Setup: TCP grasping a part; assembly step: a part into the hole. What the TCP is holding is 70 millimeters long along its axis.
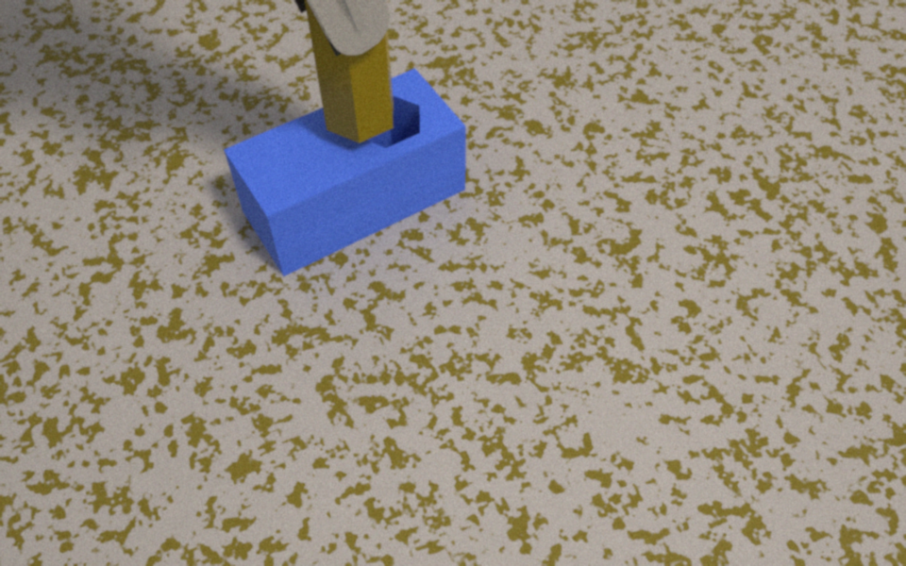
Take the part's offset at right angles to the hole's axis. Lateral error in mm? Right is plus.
-9 mm
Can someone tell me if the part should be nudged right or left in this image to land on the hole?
It should be nudged right.
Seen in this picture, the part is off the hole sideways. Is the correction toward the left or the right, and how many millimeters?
Toward the right, 9 mm
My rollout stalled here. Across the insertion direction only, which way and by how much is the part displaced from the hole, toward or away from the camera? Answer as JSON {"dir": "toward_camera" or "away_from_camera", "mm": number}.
{"dir": "toward_camera", "mm": 4}
